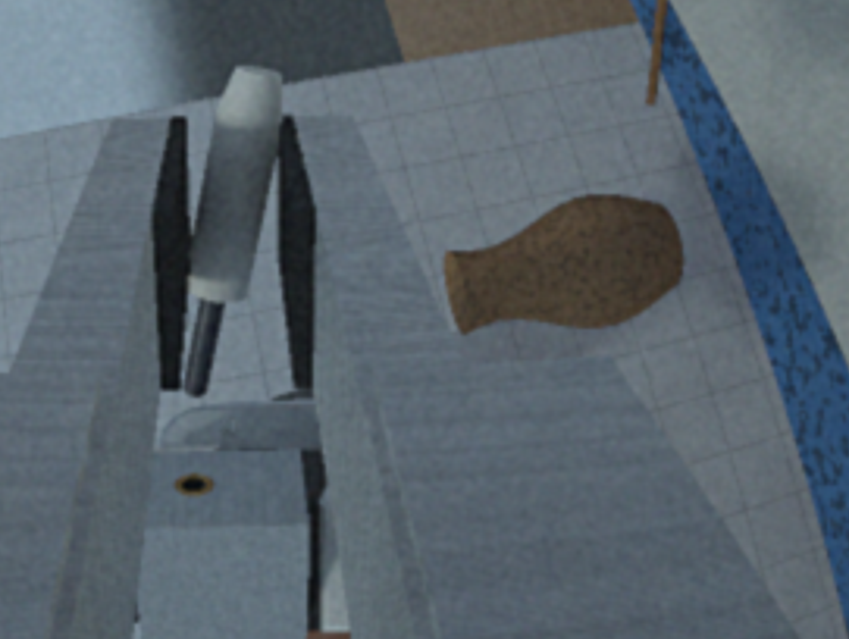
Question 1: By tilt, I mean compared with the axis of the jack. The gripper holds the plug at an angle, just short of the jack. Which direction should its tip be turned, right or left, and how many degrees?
Right, 12 degrees
